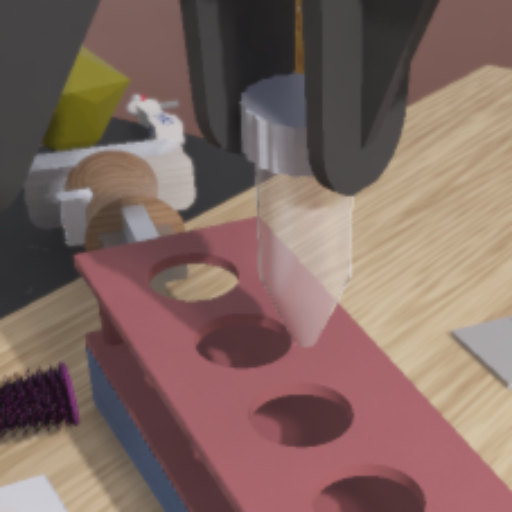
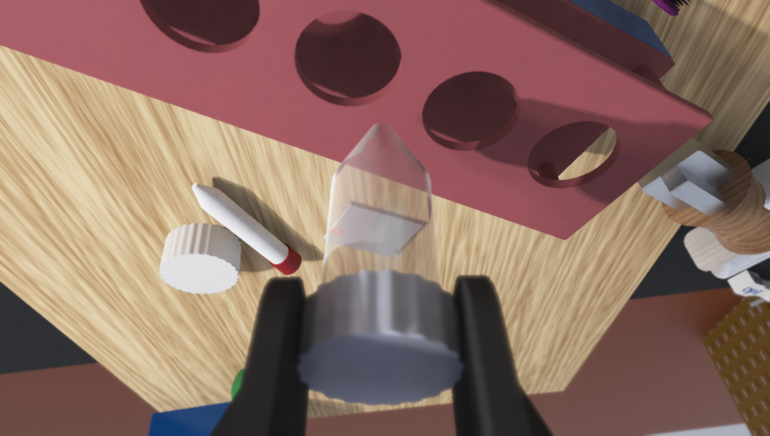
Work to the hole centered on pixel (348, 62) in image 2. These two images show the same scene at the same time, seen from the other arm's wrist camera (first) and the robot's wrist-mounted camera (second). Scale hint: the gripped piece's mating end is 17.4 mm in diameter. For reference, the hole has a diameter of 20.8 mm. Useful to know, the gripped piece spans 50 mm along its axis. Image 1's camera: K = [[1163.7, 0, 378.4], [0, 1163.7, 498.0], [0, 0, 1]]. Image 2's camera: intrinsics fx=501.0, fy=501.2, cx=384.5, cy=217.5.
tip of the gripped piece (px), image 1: (304, 341)
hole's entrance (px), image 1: (301, 413)
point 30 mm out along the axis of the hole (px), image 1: (301, 281)
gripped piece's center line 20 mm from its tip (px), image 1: (304, 253)
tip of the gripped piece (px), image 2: (381, 131)
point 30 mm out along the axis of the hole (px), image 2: (340, 169)
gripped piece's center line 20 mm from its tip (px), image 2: (381, 206)
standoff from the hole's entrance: 9.5 mm
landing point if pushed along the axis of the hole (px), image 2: (381, 102)
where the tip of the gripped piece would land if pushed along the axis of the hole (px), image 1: (304, 380)
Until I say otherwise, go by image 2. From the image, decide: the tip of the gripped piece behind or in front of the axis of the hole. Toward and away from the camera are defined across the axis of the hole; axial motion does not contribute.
behind
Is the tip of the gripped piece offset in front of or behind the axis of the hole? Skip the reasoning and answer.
behind
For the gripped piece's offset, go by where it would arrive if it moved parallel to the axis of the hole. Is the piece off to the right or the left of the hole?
It's off to the right.
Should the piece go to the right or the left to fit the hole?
It should go to the left.
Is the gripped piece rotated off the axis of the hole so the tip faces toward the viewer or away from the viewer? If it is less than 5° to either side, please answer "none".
none
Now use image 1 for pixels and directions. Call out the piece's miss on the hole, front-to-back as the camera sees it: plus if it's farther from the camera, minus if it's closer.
+11.3 mm
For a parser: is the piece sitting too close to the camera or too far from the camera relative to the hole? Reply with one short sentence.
It is too far from the camera.
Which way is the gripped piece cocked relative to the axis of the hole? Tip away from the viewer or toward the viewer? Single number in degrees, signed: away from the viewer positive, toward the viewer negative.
1
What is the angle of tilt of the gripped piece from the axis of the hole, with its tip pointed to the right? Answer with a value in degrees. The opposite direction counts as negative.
0
